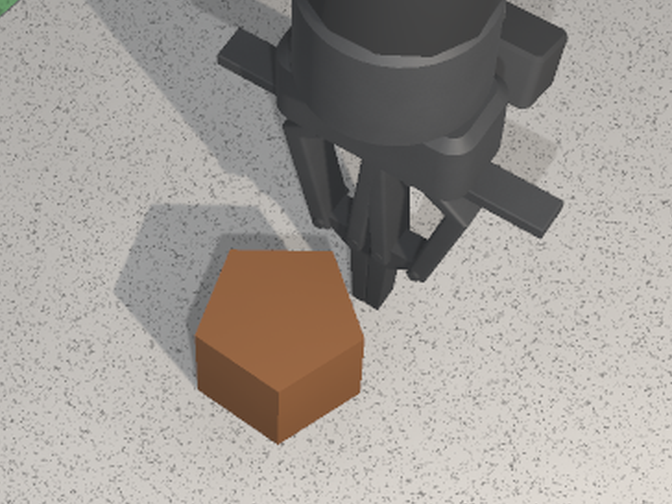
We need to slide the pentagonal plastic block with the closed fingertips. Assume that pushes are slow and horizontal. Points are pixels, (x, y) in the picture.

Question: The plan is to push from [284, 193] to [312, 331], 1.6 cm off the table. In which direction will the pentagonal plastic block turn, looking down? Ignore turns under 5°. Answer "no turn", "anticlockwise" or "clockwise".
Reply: clockwise
